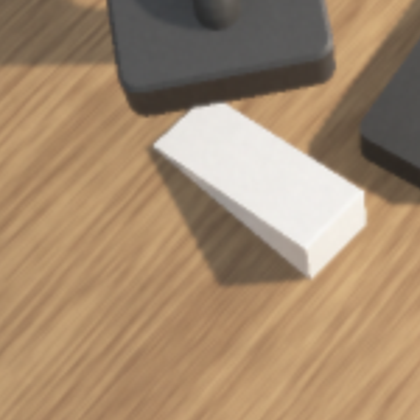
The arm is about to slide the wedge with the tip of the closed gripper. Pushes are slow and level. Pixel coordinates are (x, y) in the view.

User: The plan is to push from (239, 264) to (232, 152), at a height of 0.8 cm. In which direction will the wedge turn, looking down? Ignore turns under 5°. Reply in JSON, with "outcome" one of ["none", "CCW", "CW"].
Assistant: {"outcome": "CW"}
